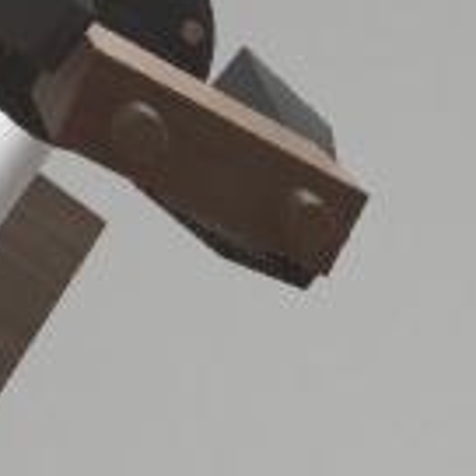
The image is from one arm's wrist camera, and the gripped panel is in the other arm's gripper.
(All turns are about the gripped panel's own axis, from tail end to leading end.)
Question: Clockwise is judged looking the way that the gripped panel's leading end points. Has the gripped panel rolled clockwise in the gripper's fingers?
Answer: yes
